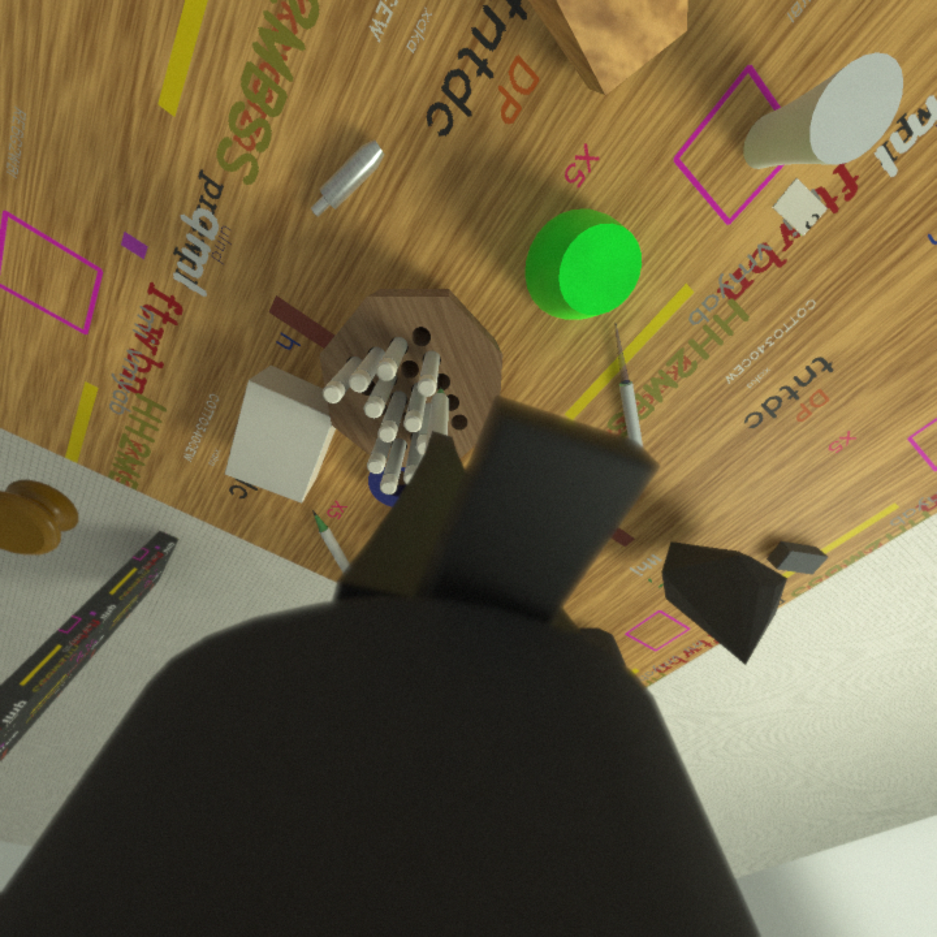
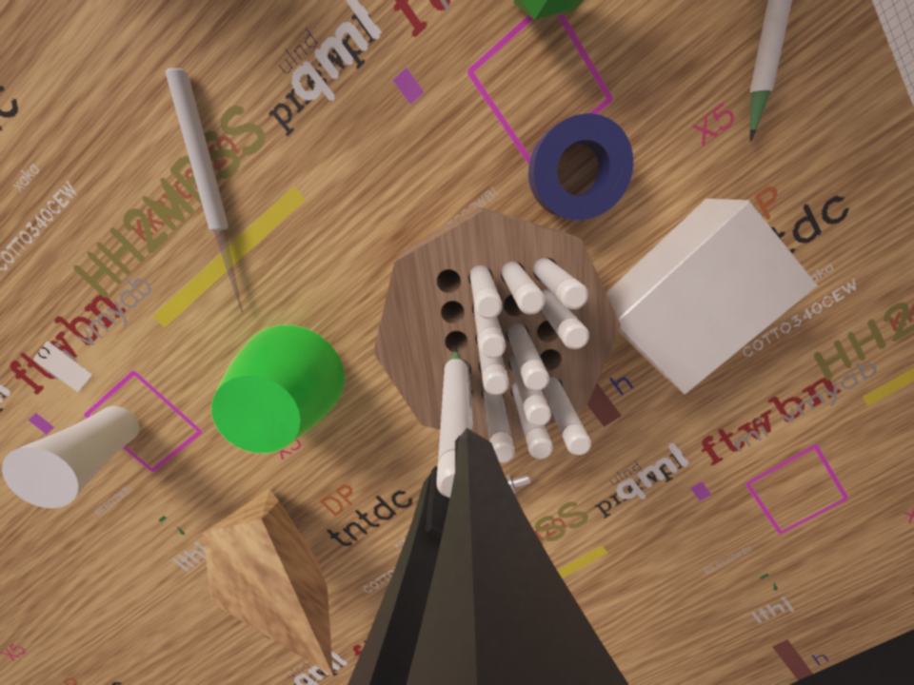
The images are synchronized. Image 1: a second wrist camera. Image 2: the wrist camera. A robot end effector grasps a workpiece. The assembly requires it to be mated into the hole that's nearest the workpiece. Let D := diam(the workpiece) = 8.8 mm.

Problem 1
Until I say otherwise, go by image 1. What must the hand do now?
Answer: It's lined up and straight, so guide it straight in.
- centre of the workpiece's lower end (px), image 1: [441, 388]
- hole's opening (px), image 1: [441, 382]
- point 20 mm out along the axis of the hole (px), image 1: [440, 393]
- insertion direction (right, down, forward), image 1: [-0.01, -0.50, 0.87]
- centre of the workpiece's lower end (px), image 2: [456, 350]
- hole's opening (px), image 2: [456, 341]
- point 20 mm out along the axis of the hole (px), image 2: [456, 357]
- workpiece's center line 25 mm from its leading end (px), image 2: [456, 373]
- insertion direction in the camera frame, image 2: [0.00, -0.33, 0.94]
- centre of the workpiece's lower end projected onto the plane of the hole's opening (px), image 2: [456, 341]
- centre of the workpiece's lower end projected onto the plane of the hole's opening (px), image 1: [441, 381]
